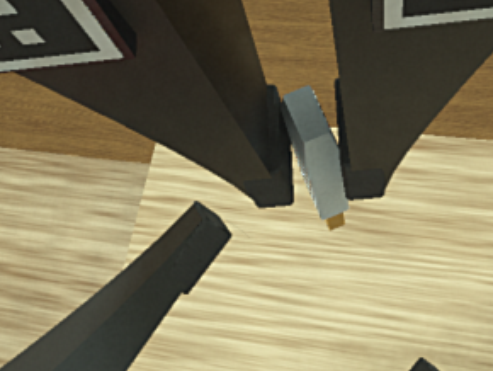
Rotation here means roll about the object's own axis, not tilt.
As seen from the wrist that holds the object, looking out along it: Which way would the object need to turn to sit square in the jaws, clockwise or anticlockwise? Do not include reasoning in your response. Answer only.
Clockwise
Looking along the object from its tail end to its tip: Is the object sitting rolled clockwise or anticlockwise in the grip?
Anticlockwise
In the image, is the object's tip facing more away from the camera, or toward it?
Away
